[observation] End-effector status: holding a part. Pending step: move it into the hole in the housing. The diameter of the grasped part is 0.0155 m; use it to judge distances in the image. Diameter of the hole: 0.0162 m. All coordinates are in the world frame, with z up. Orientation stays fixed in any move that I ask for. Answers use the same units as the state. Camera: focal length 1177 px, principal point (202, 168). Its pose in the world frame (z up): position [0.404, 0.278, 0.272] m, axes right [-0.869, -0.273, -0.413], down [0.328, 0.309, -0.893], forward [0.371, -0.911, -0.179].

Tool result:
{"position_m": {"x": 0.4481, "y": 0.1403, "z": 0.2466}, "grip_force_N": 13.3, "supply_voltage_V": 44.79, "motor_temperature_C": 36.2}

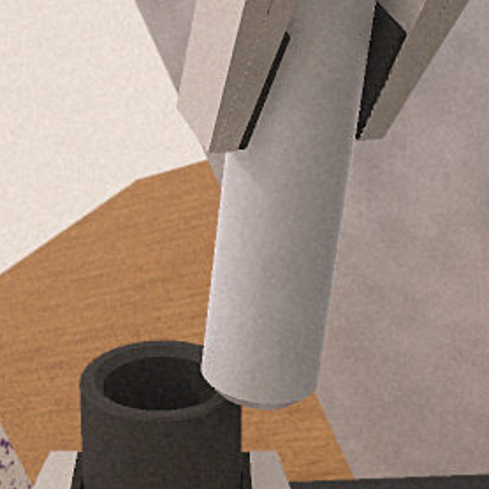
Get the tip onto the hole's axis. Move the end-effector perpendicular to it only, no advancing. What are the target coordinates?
{"x": 0.4611, "y": 0.1375, "z": 0.2528}
